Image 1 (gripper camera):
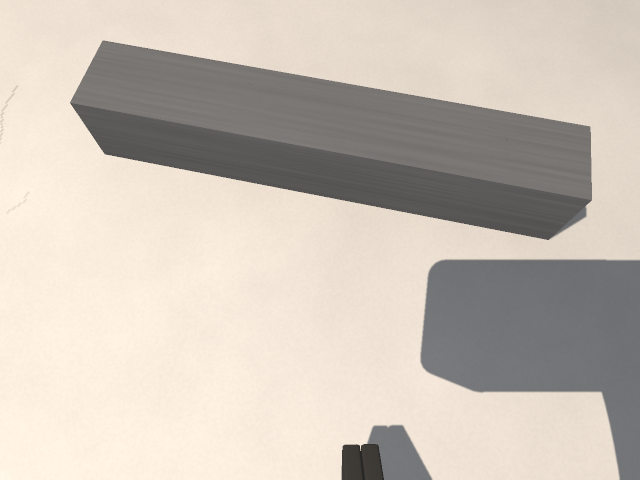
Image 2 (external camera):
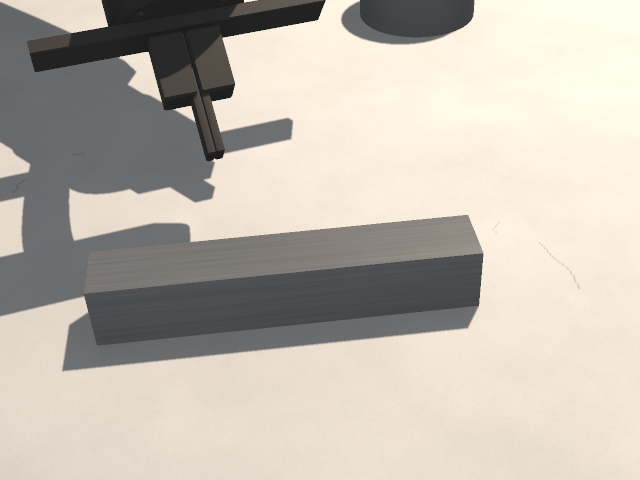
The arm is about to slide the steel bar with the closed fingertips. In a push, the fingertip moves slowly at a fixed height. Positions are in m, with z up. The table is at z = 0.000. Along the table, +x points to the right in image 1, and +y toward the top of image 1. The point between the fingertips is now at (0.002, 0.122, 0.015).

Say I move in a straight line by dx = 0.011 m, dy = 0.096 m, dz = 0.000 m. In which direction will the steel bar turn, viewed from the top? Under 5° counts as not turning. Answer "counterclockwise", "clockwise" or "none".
counterclockwise

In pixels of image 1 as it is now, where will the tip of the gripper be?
(386, 89)

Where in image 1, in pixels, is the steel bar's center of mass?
(328, 141)
